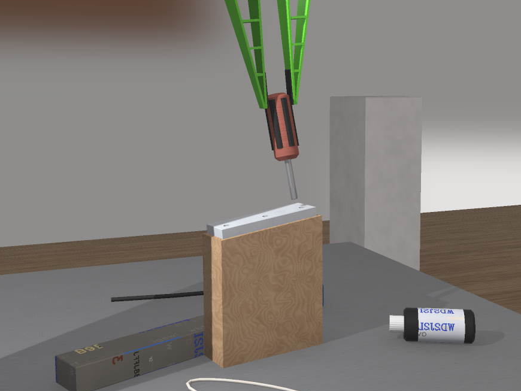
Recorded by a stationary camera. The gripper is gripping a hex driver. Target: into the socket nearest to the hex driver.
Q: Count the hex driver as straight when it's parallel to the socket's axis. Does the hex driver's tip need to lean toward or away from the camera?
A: It needs to lean away from the camera.

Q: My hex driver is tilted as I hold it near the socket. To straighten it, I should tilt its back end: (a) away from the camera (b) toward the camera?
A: b

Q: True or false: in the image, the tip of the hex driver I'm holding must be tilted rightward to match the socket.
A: False

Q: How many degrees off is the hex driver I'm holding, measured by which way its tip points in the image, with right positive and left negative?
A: 5°

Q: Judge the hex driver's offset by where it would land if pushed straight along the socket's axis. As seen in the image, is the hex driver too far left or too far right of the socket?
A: Too far left

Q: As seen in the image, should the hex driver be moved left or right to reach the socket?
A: Right

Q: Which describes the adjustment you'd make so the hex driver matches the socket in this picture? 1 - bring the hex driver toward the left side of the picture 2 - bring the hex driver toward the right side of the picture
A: 2
